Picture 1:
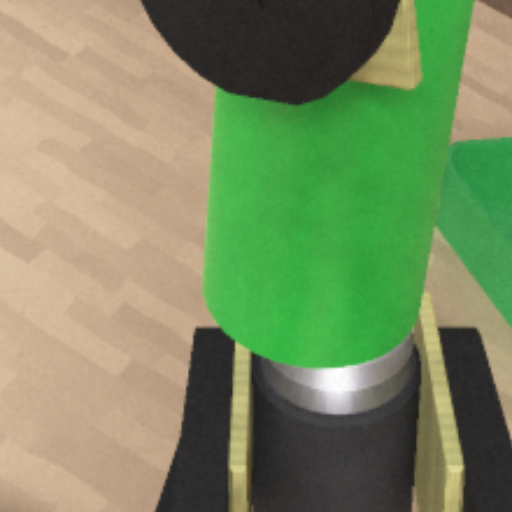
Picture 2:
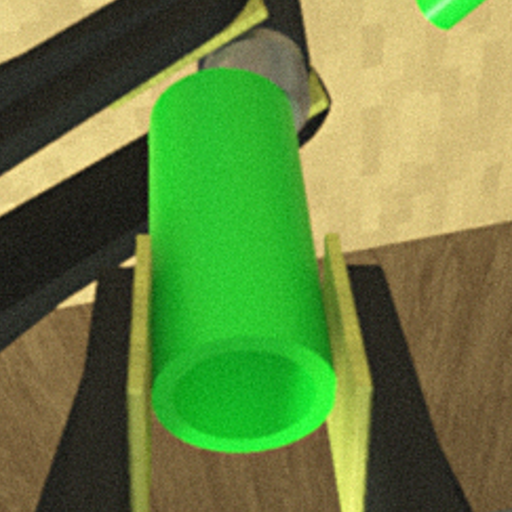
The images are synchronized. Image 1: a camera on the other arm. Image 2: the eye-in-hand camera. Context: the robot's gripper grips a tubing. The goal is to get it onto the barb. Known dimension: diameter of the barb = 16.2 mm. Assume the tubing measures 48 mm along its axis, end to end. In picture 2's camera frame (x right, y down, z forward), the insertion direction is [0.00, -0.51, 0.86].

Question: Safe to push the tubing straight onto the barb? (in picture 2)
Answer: Not yet. Swing the tubing's back end 5 degrees nearer to the camera, pivoting on its leading end. Move the tubing 5.6 mm to the right. Then guide it straight on.
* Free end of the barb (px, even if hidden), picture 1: [338, 266]
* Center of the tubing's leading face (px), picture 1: [311, 289]
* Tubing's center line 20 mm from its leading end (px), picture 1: [331, 123]
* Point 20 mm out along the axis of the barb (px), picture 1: [343, 102]
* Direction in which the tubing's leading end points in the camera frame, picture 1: [-0.08, 0.87, 0.48]
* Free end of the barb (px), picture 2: [258, 117]
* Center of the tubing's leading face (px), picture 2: [221, 122]
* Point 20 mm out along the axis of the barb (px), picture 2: [267, 205]
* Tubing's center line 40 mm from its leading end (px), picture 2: [239, 340]
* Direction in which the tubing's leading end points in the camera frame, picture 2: [-0.03, -0.57, 0.82]
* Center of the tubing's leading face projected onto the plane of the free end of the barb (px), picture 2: [221, 117]
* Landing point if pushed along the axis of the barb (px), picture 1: [311, 299]
